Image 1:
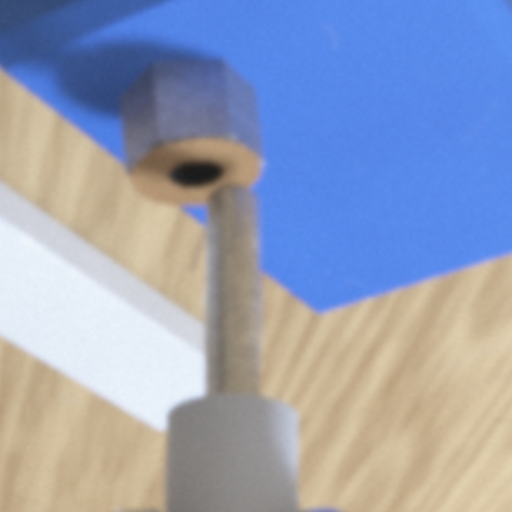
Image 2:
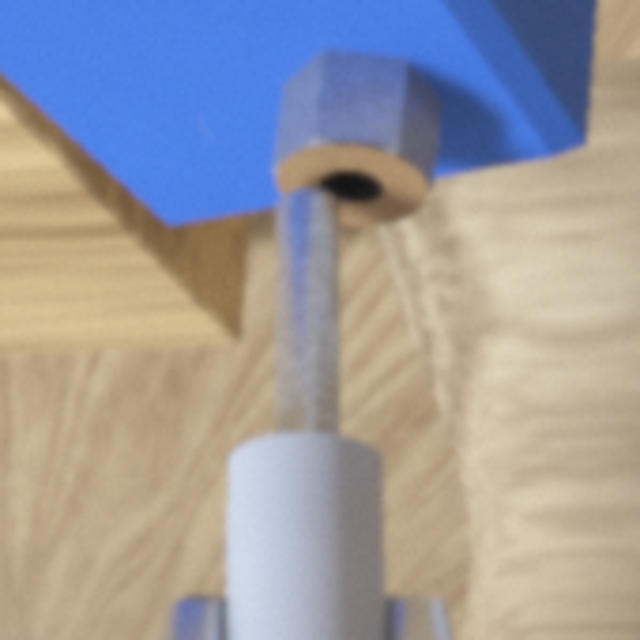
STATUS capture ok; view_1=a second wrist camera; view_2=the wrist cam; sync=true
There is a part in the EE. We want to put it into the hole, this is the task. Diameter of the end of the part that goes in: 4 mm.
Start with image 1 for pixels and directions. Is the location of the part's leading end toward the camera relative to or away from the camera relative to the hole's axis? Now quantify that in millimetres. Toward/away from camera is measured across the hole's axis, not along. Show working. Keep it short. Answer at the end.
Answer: Image 1: tip at [233, 192], hole at [196, 173]
Image 2: tip at [308, 198], hole at [351, 186]
Let g be the gap along the axis, d the offset away from image 1's camera, and s the offset to the right in image 1
s ≈ 2.6 mm
In image 1 it looks 1.7 mm out along the axis: 0.87 g + 0.5 d - 0.01 s = 1.7
In image 2 it looks 1.1 mm out along the axis: 0.86 g - 0.5 d + 0.04 s = 1.1
Solving: g = 1.6 mm, d = 0.7 mm
Final answer: away, 0.7 mm
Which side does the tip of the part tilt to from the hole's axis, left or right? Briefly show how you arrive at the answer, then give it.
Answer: Tip at [233, 192]
20 mm back along its center line: [232, 444]
If it were straight, that would be at [262, 442]
The difference has a component of 30.3 px left
At about 14.22 px/mm, that's 30.3 / 14.22 = 2.1 mm
Its back end leans asin(2.1 / 20) = 6° that way, so its tip points right
Final answer: right
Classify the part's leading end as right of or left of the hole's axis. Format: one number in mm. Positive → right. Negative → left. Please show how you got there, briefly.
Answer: Tip at [233, 192], hole at [196, 173]
Gap along the axis ≈ 1.5 mm
Pushed straight in, it lands at [231, 174]
Its miss has a component of 34.8 px right
Scale that way ≈ 13.49 px/mm
Offset = 34.8 / 13.49 = 2.6 mm
Final answer: 2.6
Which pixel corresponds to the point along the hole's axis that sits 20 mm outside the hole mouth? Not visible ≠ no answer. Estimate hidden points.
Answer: [223, 423]
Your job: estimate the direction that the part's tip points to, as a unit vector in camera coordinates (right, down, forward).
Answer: [0.00, -0.95, 0.31]
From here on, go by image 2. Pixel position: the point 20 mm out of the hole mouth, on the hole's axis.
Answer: [317, 476]
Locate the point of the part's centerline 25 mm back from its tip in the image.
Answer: [306, 573]
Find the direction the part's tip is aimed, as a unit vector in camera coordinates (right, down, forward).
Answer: [0.00, -0.95, 0.31]
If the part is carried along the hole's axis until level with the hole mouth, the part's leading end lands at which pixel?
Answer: [311, 177]
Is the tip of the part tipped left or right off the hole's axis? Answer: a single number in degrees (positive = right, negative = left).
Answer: -6
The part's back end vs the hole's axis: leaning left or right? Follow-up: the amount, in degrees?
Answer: right, 6°
